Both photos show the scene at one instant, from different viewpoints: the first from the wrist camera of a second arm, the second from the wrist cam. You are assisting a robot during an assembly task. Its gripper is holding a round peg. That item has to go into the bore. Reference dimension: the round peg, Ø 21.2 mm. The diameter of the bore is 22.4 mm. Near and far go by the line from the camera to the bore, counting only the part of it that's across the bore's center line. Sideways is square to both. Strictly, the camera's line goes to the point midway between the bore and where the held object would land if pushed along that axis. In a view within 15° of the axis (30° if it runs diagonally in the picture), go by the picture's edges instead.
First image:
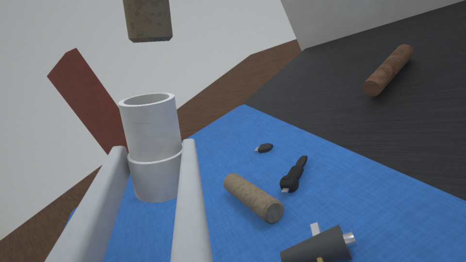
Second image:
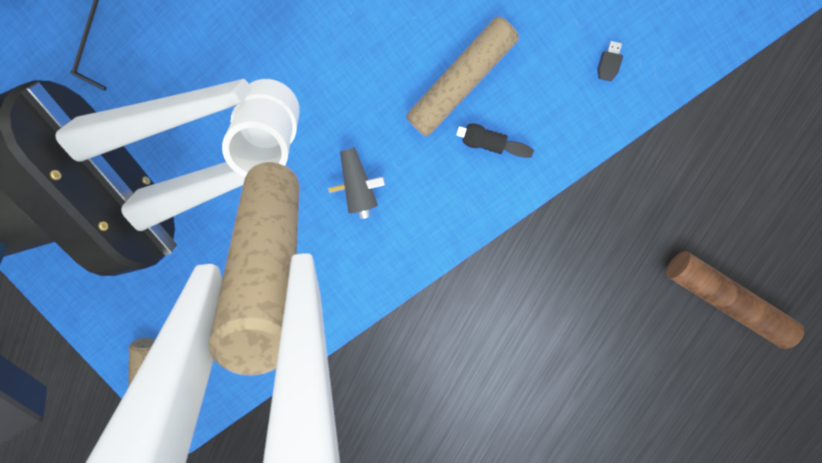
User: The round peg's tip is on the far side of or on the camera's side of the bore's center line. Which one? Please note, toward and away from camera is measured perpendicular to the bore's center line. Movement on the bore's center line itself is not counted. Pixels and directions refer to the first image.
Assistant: far side

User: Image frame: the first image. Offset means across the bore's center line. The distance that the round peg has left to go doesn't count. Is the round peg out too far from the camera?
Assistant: Yes

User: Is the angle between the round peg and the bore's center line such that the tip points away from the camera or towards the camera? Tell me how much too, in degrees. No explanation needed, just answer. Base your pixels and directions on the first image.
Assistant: 2° towards
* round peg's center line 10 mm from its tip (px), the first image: (148, 20)
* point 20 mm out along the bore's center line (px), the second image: (248, 173)
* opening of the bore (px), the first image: (146, 99)
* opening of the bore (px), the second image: (255, 151)
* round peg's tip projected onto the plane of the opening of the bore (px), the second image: (279, 153)
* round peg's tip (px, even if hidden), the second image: (272, 183)
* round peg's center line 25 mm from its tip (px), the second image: (267, 218)
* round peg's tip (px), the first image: (151, 41)

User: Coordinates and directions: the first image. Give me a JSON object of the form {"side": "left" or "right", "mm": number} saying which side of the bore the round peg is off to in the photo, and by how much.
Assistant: {"side": "right", "mm": 7.1}
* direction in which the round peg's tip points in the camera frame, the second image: [-0.15, -0.57, 0.81]
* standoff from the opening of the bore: 26.5 mm
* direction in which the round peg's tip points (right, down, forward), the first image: [0.05, 0.95, 0.30]

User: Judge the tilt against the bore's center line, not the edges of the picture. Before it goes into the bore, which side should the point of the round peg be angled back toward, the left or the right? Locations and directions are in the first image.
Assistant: It should be angled back toward the right.
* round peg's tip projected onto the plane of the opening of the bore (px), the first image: (160, 94)
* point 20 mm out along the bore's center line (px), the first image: (139, 57)
